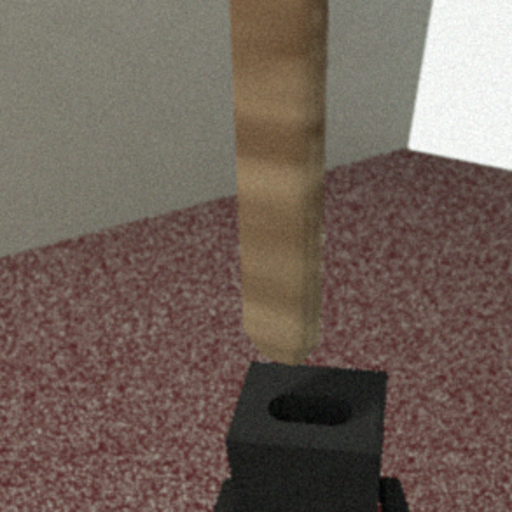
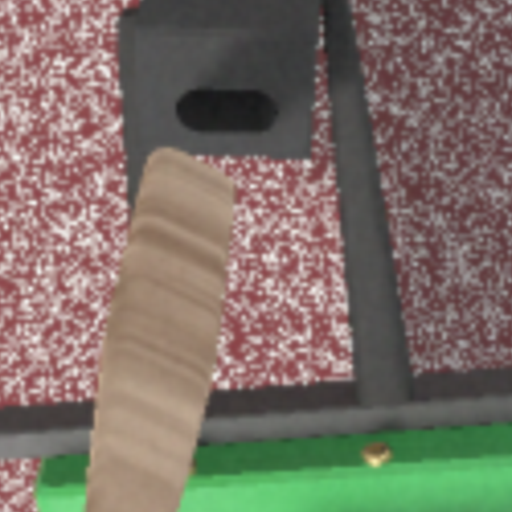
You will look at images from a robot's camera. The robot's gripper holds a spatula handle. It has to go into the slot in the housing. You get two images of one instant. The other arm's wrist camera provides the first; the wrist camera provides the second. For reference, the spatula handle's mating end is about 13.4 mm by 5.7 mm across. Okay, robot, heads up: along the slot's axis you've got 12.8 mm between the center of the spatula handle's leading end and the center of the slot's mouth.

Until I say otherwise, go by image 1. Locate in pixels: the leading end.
(281, 356)

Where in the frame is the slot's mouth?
(310, 409)

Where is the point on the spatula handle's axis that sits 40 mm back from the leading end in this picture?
(278, 69)

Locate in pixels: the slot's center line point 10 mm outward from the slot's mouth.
(308, 364)

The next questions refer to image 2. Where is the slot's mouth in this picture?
(226, 111)

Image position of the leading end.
(192, 169)

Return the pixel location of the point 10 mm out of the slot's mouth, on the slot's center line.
(222, 148)

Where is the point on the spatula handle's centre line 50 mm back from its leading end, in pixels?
(164, 322)

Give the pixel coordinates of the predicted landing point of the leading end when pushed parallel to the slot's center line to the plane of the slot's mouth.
(199, 122)

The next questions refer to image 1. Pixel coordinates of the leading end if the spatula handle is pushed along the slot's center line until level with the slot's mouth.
(285, 415)

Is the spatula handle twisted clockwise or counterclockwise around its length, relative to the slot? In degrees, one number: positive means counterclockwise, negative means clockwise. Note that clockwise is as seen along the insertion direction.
-26

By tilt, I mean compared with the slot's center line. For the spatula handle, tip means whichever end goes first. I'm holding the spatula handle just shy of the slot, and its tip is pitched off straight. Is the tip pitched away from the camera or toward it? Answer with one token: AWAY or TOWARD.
TOWARD

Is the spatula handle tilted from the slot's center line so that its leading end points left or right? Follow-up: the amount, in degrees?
Left, 3 deg

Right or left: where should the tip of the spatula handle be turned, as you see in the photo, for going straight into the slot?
right

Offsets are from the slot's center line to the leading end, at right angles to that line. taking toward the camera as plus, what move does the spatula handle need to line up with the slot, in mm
-1.1 mm

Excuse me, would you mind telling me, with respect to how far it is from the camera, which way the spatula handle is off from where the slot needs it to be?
Too near the camera

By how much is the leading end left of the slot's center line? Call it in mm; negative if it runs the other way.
4.2

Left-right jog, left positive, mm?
-4.2 mm

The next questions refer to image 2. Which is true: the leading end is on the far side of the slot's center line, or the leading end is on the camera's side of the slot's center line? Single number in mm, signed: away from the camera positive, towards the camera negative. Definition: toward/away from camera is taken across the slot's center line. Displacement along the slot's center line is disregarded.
2.3

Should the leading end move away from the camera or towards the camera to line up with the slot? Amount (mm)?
Towards, 2.3 mm
